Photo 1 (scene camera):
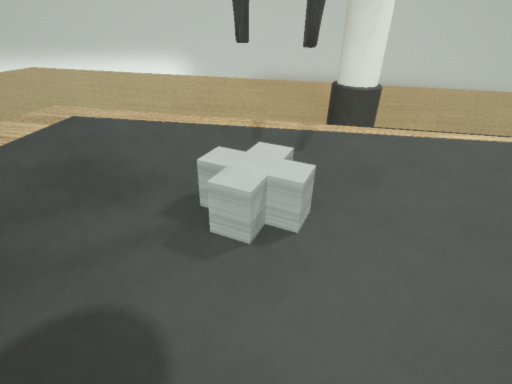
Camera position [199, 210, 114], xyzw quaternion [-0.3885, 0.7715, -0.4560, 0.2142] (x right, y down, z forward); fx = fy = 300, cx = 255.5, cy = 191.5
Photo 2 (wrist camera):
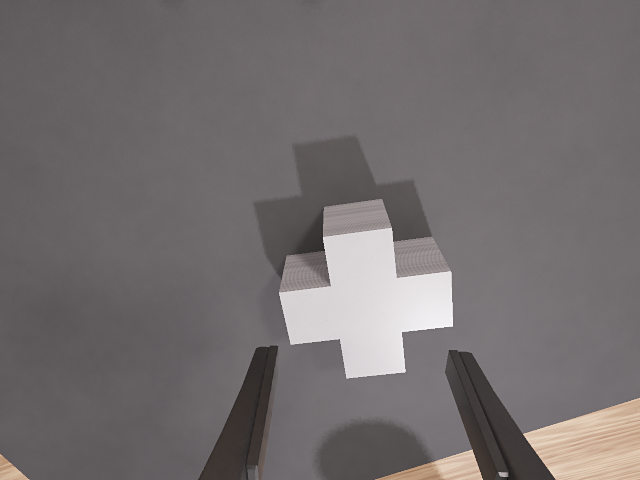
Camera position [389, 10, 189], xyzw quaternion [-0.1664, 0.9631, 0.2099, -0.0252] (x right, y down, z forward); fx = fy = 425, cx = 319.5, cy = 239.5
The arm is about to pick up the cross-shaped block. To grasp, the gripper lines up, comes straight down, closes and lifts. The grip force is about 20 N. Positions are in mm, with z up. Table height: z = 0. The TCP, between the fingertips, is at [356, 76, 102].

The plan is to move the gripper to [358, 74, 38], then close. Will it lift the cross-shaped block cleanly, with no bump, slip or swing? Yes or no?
No

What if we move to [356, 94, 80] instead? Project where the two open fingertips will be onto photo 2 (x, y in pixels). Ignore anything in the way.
[270, 353] and [403, 356]

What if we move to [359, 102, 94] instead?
[247, 404] and [391, 407]

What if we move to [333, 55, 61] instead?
[377, 247] and [507, 250]

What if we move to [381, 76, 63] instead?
[219, 258] and [348, 261]
